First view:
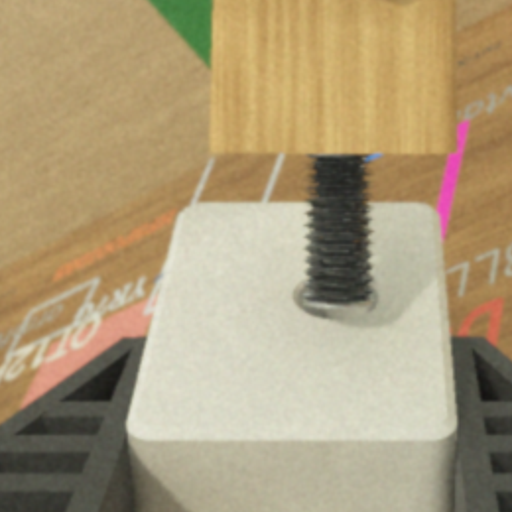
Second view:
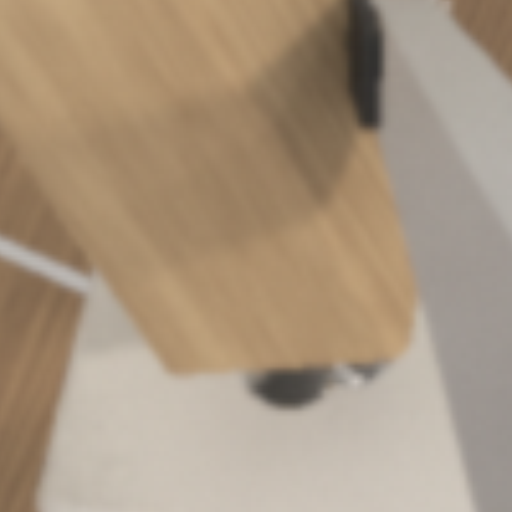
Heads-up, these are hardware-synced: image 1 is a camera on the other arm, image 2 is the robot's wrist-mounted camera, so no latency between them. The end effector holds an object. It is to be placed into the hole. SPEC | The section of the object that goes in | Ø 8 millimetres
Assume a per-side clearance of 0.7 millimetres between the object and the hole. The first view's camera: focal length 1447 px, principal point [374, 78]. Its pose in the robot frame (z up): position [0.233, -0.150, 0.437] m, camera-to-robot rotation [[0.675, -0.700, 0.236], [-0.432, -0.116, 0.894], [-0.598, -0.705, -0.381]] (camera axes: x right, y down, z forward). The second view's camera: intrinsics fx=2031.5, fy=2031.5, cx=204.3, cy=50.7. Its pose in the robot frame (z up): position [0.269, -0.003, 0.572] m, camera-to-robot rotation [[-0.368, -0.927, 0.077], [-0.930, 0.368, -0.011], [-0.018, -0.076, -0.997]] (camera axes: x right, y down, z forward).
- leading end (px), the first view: [338, 304]
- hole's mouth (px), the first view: [337, 294]
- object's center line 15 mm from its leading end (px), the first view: [339, 167]
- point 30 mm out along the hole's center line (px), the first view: [335, 55]
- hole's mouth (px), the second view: [287, 366]
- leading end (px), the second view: [362, 356]
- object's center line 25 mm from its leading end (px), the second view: [271, 208]
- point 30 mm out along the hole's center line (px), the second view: [307, 192]
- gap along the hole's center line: 3.6 mm
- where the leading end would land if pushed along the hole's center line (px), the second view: [359, 375]
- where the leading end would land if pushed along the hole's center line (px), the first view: [338, 331]
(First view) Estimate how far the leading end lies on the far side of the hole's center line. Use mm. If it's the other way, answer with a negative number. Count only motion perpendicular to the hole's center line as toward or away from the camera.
-7.6
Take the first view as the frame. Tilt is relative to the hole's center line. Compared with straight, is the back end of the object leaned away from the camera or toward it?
Away from the camera
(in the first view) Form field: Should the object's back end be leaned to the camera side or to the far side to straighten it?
The back end should be leaned 26° to the camera side.
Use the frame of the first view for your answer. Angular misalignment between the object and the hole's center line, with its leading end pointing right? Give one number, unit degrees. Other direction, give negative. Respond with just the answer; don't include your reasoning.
-1
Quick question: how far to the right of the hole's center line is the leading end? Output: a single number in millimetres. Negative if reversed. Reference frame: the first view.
+0.1
